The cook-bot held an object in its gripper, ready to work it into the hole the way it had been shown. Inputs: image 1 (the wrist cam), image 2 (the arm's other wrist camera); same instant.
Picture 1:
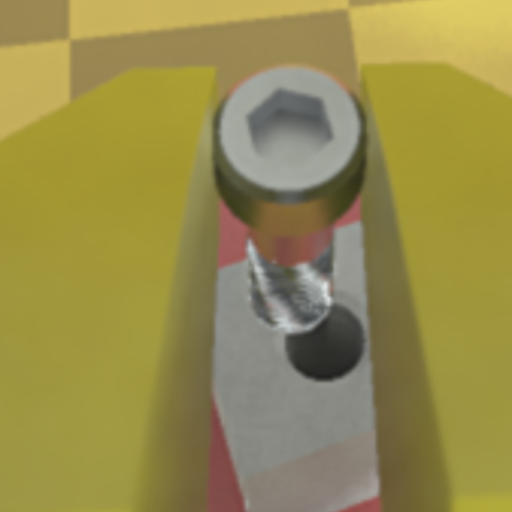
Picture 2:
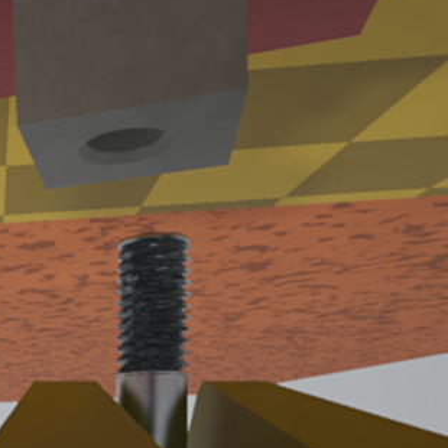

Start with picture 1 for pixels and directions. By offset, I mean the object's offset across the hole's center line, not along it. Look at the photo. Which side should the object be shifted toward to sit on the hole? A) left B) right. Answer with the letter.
B

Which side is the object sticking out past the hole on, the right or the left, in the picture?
left
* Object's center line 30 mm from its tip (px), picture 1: [289, 138]
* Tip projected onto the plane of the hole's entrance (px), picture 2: [151, 146]
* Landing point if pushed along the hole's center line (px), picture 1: [295, 338]
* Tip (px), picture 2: [153, 241]

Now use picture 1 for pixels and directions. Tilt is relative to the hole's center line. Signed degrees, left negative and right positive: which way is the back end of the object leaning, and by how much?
+2°

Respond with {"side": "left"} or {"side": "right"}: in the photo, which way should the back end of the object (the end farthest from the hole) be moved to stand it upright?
{"side": "left"}
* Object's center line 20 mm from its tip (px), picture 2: [151, 420]
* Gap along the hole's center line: 10.4 mm
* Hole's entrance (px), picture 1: [324, 337]
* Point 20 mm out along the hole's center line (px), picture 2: [129, 328]
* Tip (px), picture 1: [291, 294]
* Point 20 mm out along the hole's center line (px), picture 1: [319, 248]
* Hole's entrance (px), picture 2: [124, 147]

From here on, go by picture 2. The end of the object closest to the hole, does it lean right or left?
It leans right.

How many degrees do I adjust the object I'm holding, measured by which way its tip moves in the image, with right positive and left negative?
-2°
